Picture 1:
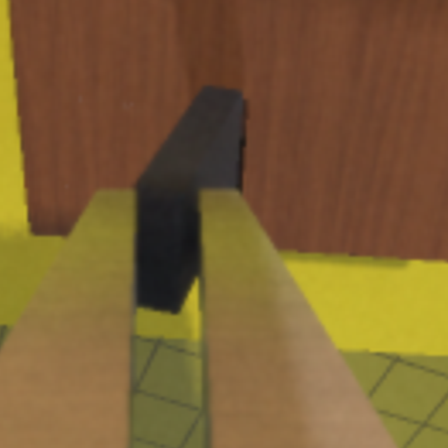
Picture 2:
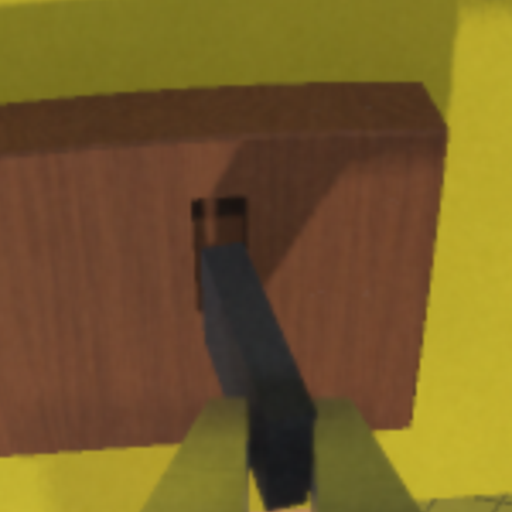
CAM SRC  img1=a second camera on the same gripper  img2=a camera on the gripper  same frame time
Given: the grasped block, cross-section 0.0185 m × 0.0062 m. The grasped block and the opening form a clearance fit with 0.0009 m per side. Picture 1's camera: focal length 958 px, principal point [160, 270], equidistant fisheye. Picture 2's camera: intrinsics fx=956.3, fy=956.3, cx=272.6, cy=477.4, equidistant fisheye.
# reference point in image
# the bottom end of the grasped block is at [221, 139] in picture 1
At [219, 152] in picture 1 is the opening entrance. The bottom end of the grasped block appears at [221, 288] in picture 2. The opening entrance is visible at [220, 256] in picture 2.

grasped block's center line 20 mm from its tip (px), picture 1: [188, 198]

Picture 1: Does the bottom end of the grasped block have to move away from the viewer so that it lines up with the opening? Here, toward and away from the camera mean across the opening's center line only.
yes

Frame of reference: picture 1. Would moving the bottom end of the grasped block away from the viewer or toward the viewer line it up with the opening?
away
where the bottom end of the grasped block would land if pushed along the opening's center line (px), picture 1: [222, 131]

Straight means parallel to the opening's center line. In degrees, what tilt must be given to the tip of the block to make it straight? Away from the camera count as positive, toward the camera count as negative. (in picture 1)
-6°
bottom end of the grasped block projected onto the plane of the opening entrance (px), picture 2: [220, 278]
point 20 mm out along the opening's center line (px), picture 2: [229, 338]
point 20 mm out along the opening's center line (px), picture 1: [212, 228]
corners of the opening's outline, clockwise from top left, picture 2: [190, 199], [246, 195], [248, 308], [197, 312]
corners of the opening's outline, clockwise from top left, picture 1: [196, 96], [248, 99], [241, 205], [193, 202]

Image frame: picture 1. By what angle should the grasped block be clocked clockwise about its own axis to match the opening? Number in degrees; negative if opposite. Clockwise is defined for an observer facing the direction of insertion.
0
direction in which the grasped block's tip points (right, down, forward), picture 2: [-0.29, -0.77, 0.57]
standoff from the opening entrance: 2.6 mm

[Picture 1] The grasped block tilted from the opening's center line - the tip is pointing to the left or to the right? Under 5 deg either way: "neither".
right

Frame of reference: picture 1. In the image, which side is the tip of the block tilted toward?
Right
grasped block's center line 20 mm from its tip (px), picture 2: [258, 383]

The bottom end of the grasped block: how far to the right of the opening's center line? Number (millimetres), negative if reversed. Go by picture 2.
-0.5
